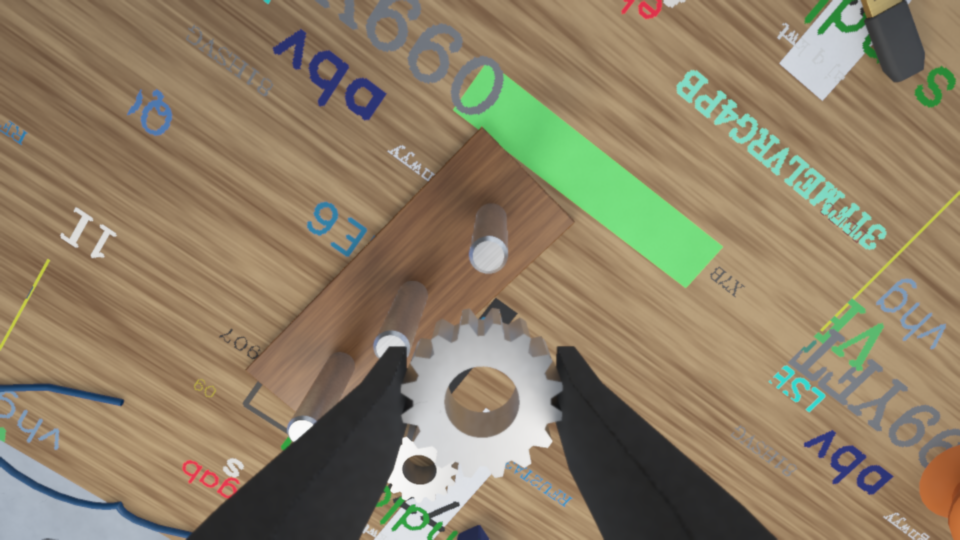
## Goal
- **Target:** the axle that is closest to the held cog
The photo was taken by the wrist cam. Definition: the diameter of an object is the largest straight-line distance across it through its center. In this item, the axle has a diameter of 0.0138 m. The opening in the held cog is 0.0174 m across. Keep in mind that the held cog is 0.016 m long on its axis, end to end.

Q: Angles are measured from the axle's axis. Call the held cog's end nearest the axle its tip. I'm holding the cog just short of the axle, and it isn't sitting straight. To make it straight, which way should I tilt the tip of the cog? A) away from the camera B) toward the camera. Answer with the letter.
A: B

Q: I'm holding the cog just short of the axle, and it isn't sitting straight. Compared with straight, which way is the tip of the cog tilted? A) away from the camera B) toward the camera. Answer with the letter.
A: A

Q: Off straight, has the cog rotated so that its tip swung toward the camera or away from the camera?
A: Away from the camera

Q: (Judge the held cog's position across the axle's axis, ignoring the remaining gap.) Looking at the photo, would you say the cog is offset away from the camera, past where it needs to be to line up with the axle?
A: Yes

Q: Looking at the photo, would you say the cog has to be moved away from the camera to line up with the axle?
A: No
